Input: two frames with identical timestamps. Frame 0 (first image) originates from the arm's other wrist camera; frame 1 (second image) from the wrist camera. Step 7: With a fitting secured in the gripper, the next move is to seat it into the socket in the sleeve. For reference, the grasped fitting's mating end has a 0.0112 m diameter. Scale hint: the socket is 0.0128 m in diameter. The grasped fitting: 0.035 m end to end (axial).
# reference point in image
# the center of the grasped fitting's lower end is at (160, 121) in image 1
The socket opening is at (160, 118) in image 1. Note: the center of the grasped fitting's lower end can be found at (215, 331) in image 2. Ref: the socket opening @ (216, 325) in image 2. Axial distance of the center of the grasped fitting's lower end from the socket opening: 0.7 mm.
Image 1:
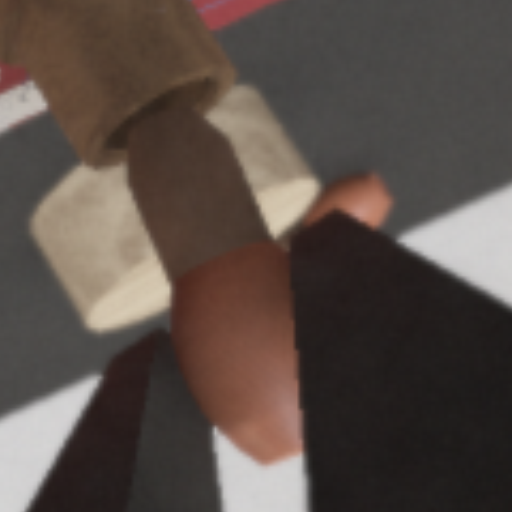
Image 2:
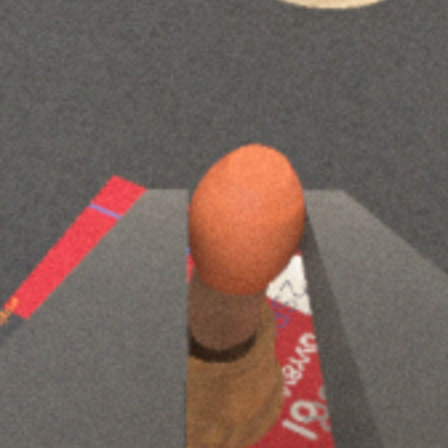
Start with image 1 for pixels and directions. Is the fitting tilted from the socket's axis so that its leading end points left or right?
Right

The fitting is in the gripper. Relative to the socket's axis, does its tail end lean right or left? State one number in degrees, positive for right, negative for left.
-8.6

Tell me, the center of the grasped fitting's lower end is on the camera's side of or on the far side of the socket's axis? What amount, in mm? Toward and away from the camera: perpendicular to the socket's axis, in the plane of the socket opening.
Camera's side, 1.5 mm

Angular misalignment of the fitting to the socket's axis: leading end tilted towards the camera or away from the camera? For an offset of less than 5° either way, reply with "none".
none

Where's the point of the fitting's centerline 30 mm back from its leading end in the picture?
(280, 397)

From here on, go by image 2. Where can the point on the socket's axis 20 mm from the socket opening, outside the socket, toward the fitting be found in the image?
(218, 237)

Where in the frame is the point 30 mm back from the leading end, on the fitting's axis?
(252, 196)

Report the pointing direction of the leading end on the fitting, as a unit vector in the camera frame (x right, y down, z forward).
[-0.16, 0.70, 0.69]

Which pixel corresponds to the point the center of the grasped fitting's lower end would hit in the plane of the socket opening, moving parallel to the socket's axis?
(215, 333)

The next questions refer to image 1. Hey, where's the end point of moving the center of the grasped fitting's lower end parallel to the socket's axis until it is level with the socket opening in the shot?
(157, 115)

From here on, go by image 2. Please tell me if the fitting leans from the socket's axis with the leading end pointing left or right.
Left

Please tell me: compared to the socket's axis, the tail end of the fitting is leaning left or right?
Right
